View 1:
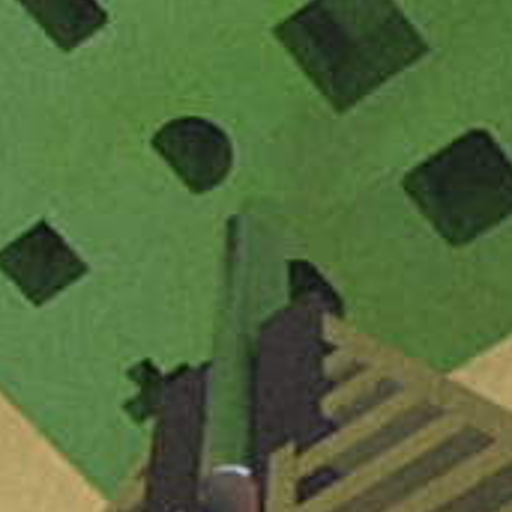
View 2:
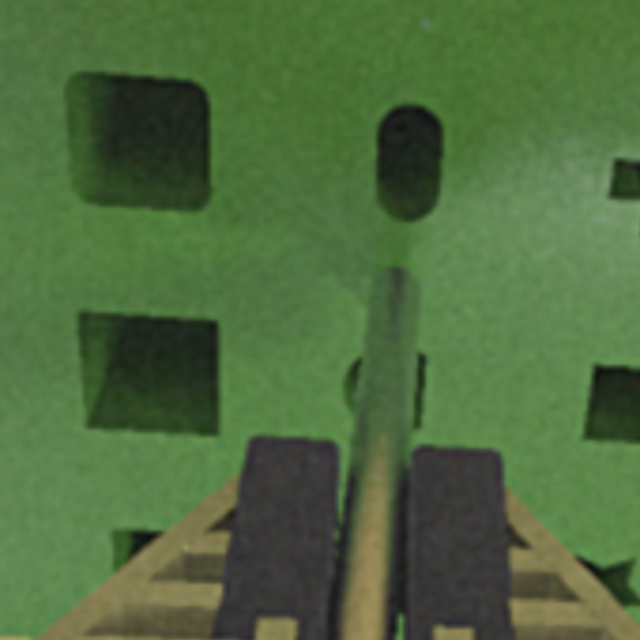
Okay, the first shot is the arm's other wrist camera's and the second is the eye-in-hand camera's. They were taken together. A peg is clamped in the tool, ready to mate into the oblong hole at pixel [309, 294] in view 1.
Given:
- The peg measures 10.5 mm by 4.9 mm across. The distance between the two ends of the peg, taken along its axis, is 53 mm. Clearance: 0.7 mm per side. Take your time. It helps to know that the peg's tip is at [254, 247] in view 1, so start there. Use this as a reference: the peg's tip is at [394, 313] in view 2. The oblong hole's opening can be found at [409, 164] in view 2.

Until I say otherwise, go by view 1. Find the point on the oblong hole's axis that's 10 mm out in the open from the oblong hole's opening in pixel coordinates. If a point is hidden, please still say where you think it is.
[312, 334]

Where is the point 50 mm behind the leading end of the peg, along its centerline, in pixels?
[251, 495]

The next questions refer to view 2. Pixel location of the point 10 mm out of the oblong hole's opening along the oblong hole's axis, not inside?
[407, 207]

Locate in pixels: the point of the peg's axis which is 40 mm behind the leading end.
[368, 584]

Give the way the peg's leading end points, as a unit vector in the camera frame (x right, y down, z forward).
[0.00, -0.60, 0.80]

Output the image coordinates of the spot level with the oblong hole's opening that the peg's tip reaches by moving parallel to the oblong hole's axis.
[396, 282]

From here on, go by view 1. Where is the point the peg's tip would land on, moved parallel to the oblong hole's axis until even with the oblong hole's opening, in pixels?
[254, 224]

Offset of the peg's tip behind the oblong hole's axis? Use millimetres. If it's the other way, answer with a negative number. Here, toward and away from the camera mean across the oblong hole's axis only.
-11

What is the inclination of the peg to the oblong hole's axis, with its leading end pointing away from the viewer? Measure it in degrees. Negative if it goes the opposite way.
3

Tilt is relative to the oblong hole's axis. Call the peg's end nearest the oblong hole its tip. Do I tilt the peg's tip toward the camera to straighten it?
Yes.
